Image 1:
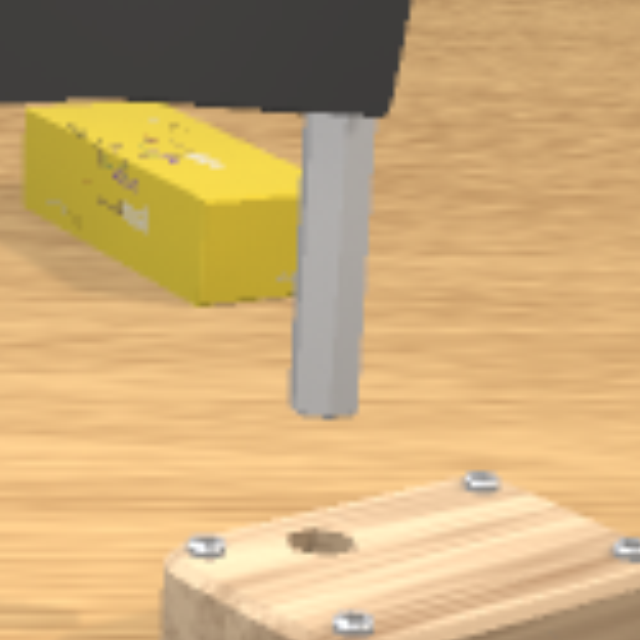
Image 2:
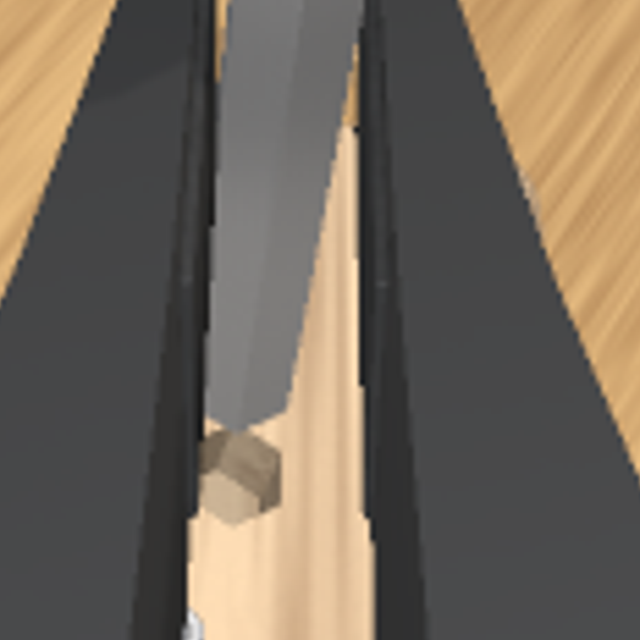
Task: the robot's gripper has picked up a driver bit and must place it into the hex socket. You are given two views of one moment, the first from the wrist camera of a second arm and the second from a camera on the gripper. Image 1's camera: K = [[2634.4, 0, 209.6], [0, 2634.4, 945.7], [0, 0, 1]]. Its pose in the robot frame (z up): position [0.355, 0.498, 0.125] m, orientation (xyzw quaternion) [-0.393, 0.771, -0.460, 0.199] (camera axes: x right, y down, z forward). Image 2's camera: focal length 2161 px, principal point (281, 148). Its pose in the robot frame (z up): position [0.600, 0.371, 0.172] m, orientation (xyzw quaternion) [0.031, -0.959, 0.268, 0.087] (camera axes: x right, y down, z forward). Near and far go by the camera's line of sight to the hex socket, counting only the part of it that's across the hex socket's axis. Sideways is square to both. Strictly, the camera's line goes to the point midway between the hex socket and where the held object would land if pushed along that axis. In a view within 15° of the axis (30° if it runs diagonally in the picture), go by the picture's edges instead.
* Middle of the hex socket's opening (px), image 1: (321, 542)
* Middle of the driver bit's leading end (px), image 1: (322, 412)
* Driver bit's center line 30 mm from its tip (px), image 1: (338, 143)
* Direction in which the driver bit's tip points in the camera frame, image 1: [-0.04, 0.92, 0.40]
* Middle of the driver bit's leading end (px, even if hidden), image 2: (237, 386)
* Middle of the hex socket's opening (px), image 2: (233, 474)
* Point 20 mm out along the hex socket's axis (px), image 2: (279, 368)
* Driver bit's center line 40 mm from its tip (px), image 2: (285, 62)
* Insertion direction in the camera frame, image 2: [-0.18, 0.51, 0.84]
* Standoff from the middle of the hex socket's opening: 15.1 mm
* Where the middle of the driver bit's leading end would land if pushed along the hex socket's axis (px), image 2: (206, 465)
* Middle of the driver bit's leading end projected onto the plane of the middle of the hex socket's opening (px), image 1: (313, 535)

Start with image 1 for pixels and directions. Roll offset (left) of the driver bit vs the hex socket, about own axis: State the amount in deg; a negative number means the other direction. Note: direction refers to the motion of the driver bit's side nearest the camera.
0

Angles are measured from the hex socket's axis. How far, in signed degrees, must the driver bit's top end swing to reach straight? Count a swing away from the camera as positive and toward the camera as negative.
-7°

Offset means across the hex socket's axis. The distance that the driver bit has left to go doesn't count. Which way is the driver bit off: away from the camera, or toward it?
away
